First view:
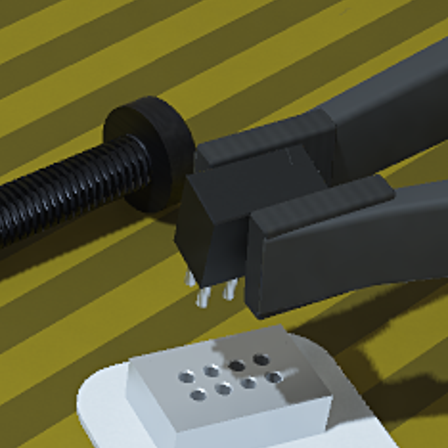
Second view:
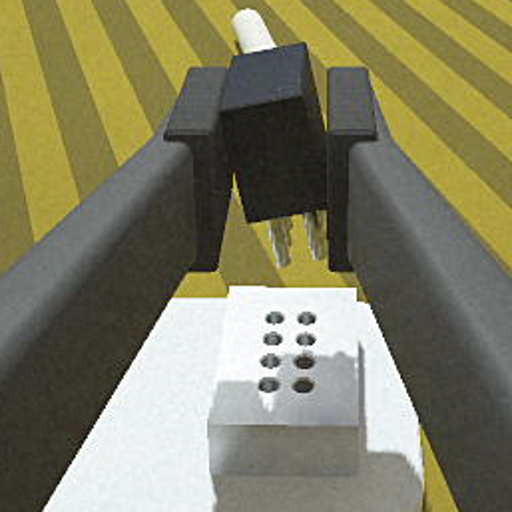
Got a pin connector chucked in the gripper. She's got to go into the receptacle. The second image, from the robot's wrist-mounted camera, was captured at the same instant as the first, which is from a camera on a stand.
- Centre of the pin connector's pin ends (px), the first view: (235, 280)
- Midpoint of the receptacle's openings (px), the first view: (230, 376)
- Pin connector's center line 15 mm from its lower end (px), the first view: (248, 224)
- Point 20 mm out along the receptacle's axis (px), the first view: (245, 290)
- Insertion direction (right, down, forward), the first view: [-0.04, 0.67, 0.75]
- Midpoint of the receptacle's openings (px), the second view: (288, 349)
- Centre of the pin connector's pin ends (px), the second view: (303, 233)
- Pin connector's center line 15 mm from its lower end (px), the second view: (280, 140)
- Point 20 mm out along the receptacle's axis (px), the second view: (286, 239)
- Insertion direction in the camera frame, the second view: [0.00, 0.92, 0.39]
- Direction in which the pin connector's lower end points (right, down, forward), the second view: [0.21, 0.93, 0.31]
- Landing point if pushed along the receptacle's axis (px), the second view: (304, 346)
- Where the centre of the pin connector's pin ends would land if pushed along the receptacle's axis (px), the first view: (220, 369)
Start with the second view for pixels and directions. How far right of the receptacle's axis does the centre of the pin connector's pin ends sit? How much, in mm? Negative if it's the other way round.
2.5
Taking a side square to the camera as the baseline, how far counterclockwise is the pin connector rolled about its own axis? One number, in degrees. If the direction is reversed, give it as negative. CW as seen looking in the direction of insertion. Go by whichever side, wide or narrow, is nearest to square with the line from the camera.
-8.1
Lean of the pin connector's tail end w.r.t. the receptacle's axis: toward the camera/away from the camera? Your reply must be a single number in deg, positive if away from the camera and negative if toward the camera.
4.8
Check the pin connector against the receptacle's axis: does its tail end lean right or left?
Left
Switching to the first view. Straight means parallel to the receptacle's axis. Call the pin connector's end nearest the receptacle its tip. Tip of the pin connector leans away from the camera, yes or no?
Yes
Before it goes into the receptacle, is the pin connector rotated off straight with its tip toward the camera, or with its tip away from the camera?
It's rotated with its tip away from the camera.
